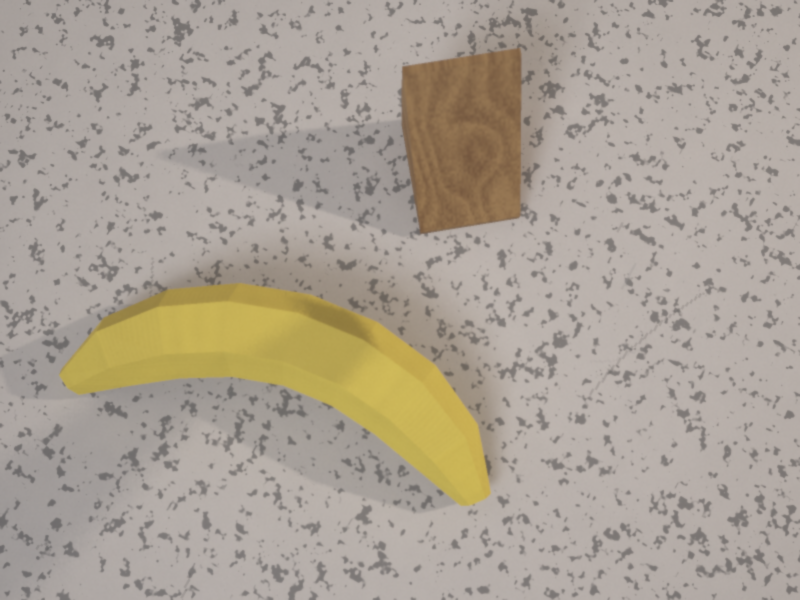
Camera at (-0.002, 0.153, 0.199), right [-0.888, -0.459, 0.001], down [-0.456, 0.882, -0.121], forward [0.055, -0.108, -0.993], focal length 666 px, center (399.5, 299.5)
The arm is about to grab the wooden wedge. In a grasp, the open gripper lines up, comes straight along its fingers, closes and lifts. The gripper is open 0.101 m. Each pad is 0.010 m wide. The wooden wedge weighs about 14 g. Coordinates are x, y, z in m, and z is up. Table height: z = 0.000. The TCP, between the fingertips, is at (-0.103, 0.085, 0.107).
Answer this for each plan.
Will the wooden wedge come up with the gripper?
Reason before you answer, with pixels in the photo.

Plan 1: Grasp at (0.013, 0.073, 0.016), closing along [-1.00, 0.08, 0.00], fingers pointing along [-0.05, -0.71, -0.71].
Open fingertips: (329, 22) and (630, 199)
Their height above the table: 0.016 m
Way in: clear.
The fingers overlap it by 0.024 m from their tips.
Width at the pads: 0.037 m
Once gripped, the pads press on it about 15° from head-on.
Weight: about 14 g
Center of mass: (460, 139)
The pads can hold that.
Answer: Yes
